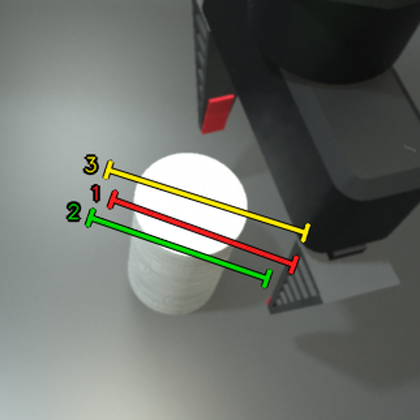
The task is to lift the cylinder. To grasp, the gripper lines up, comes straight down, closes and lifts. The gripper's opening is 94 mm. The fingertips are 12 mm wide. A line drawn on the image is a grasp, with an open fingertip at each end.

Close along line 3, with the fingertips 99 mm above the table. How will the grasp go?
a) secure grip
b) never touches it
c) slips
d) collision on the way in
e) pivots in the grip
b
